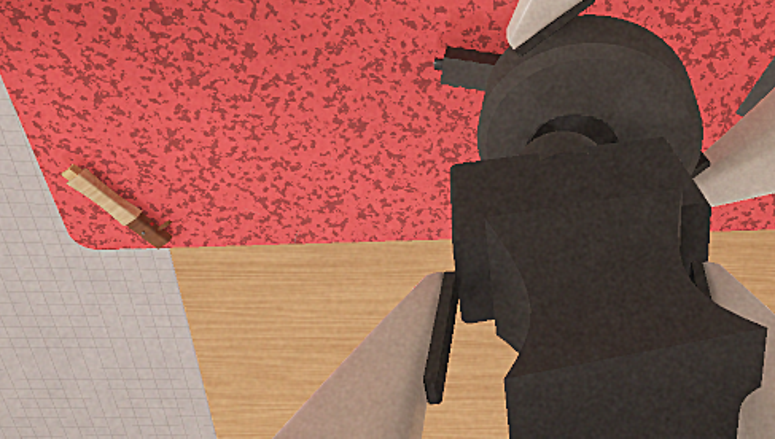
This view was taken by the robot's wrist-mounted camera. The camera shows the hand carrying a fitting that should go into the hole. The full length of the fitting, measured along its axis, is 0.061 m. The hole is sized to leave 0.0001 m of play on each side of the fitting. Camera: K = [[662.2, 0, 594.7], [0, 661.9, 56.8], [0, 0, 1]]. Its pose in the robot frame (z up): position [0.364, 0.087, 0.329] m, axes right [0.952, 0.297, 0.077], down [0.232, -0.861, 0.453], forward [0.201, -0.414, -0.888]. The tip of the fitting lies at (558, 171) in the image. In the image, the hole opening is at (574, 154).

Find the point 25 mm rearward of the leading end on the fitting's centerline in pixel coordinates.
(582, 245)
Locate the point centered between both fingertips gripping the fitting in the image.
(574, 276)
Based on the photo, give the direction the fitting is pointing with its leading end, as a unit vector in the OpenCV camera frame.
[-0.22, -0.37, 0.90]
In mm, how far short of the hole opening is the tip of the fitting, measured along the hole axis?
6.7 mm
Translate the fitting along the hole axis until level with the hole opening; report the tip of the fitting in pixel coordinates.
(558, 151)
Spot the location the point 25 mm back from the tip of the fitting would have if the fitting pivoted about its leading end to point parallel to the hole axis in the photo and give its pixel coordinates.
(556, 259)
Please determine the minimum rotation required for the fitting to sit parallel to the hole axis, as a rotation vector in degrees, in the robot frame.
[9, -8, 0]
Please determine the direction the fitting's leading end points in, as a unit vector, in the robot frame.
[-0.11, -0.12, -0.99]
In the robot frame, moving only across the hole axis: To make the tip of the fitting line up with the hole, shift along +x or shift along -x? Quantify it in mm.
3.6 mm +x
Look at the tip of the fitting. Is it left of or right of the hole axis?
Left
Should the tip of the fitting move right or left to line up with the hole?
Right
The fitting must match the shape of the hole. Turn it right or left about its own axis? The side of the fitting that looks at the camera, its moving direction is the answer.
Left
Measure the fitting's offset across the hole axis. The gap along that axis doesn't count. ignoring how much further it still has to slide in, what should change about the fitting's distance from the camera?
make it farther
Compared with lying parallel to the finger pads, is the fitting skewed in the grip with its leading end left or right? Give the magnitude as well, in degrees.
10 degrees left
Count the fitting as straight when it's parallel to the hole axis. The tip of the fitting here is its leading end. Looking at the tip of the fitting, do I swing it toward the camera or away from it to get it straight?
Toward
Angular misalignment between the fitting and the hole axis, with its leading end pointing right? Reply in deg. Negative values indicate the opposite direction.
-11
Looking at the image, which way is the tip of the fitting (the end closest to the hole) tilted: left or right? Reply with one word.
left
